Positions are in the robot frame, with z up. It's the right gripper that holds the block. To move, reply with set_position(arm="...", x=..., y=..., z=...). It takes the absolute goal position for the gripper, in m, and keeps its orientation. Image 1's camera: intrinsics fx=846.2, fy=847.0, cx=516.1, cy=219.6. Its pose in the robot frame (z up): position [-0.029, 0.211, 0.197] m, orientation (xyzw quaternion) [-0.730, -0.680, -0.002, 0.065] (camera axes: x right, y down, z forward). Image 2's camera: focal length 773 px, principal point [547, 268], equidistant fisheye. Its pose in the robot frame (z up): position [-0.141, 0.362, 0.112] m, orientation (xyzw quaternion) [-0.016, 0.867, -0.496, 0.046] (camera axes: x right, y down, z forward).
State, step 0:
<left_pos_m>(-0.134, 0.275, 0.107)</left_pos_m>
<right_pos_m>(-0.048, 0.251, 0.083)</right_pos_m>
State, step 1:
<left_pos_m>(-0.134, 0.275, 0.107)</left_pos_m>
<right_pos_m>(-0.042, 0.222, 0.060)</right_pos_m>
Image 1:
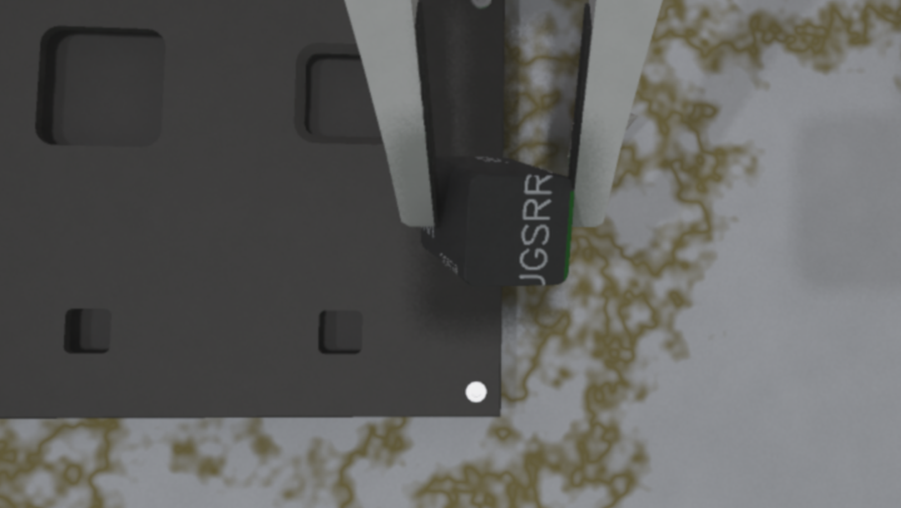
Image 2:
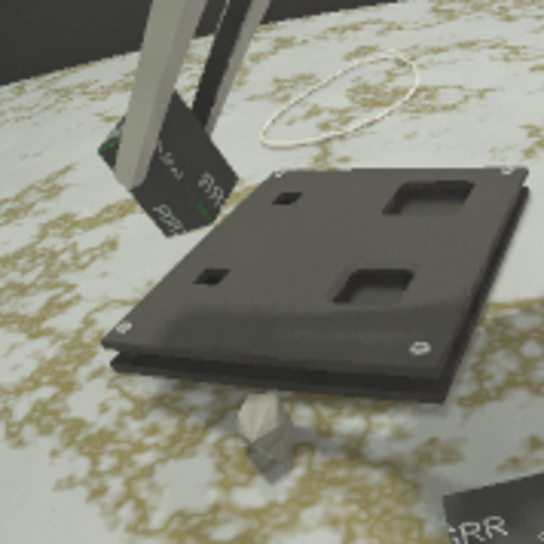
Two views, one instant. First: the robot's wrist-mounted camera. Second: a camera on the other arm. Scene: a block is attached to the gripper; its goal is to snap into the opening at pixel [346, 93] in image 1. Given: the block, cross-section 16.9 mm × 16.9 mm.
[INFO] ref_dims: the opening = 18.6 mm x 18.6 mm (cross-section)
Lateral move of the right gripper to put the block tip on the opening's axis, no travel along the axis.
set_position(arm="right", x=-0.072, y=0.198, z=0.060)

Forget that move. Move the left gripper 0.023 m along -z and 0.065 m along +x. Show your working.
Now at (-0.134, 0.275, 0.107)
Move by (0.065, 0.000, -0.023)
x: -0.134 + 0.065 = -0.069
y: 0.275 + 0.000 = 0.275
z: 0.107 - 0.023 = 0.084
Answer: set_position(arm="left", x=-0.069, y=0.275, z=0.084)
